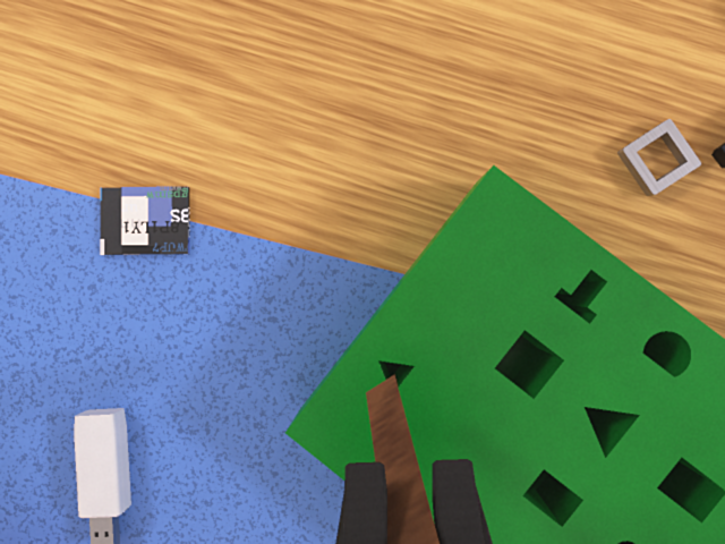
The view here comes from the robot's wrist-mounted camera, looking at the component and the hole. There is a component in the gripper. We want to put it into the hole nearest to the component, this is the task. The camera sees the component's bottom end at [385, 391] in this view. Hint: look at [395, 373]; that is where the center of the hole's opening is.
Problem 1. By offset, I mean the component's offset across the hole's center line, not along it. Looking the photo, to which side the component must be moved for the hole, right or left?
Right
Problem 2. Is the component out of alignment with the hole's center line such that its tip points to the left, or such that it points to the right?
Left
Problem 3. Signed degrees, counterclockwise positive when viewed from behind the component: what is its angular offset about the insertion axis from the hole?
+41
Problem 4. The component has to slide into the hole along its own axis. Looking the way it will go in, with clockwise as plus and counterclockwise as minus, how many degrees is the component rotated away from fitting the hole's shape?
-41°
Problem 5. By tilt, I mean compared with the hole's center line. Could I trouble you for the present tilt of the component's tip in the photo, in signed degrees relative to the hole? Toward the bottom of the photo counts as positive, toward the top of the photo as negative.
-14°
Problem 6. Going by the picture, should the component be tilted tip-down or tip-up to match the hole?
tip-down
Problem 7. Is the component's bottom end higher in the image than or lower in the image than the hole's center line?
Lower
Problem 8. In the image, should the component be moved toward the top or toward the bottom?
Top
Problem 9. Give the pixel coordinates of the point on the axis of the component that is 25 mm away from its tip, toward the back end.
[396, 442]
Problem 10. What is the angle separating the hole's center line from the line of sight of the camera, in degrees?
9
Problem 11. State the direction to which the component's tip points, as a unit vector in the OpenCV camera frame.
[-0.03, -0.23, 0.97]
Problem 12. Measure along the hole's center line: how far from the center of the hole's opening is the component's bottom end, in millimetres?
Can't tell exactly when looking along the axis: roughly 18 to 36 mm. A side view would help.
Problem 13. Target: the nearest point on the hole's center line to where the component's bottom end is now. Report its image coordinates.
[396, 388]
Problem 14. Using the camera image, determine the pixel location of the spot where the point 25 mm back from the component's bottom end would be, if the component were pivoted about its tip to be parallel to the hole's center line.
[385, 414]
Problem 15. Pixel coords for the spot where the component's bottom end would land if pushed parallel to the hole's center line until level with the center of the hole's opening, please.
[385, 376]
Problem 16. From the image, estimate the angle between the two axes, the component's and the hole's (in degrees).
15
